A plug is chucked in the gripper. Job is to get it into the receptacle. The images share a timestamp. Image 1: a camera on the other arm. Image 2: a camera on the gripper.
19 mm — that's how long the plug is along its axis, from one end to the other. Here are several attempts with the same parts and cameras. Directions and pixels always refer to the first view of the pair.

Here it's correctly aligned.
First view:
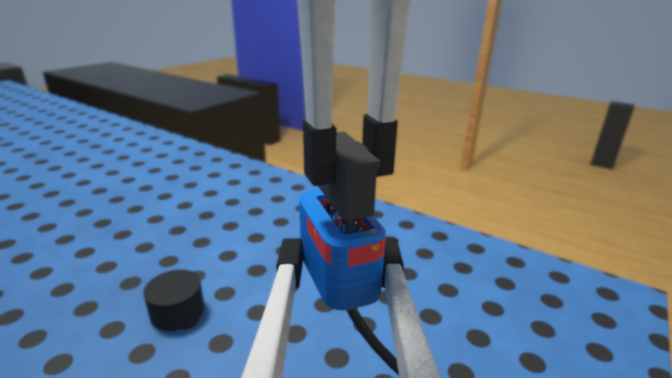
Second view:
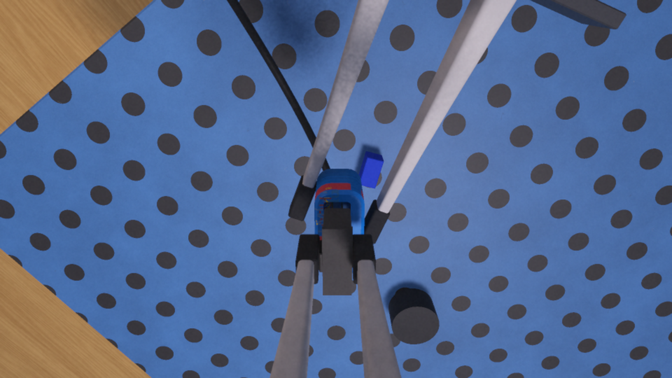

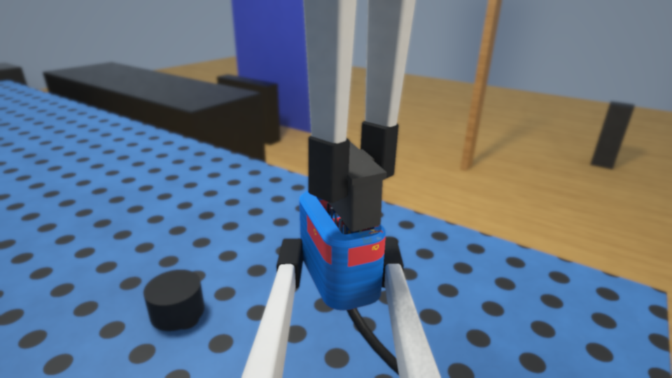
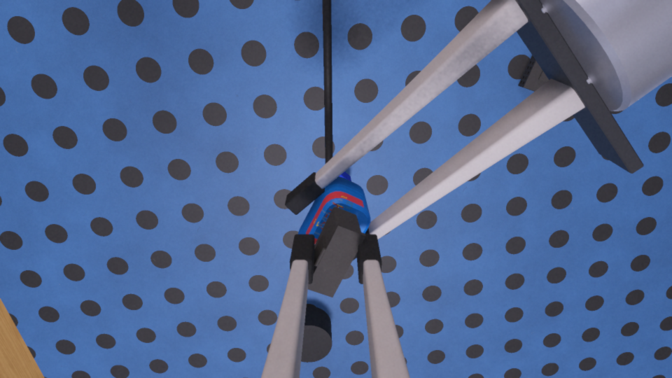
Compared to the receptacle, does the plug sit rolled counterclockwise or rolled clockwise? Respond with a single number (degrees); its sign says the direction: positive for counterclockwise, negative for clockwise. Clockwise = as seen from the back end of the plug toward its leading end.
2

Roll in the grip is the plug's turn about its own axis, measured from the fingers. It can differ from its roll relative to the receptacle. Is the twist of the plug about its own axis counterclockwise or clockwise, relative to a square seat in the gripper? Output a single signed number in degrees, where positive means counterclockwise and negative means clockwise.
-25

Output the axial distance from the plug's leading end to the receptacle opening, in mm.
2.4 mm
